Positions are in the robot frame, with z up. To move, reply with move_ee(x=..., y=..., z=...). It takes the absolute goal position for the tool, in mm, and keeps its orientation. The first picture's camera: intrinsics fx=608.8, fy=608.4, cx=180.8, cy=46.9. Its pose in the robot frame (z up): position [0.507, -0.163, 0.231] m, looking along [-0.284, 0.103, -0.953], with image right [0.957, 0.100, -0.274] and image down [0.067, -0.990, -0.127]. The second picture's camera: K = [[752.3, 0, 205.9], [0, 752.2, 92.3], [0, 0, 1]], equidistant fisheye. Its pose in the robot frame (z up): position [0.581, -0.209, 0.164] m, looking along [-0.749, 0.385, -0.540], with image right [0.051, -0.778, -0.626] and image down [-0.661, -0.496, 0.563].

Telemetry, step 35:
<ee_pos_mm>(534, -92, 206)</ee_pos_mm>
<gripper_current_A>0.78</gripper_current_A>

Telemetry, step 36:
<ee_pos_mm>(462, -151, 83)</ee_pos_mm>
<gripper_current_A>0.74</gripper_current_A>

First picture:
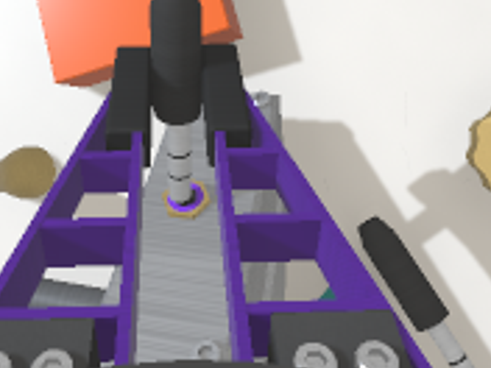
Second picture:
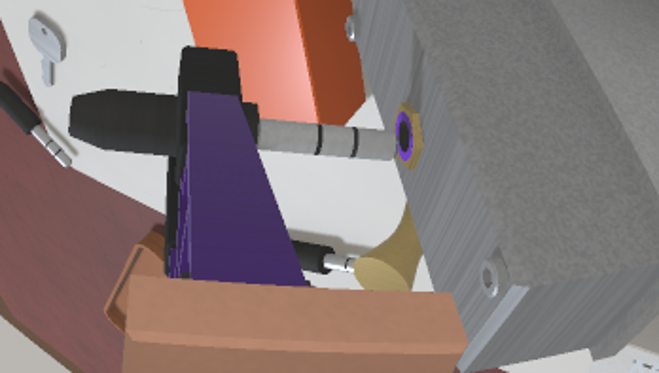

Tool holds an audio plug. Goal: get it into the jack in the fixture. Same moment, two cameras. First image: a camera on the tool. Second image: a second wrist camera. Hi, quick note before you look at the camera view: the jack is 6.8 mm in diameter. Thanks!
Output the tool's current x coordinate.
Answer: 462
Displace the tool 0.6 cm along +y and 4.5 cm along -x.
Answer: move_ee(x=417, y=-145, z=83)
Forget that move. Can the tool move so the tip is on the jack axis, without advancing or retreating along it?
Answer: move_ee(x=463, y=-150, z=82)
